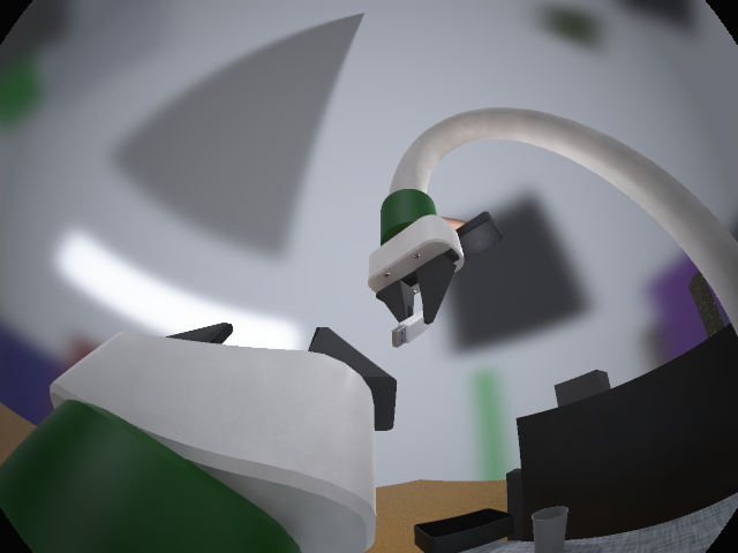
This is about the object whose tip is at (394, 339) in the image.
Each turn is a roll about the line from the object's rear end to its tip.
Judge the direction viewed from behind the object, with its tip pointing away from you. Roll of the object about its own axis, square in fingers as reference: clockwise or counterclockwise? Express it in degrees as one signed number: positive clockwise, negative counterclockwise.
-28
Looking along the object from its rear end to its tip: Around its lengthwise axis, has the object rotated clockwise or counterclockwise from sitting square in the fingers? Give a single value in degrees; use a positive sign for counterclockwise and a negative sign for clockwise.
+28
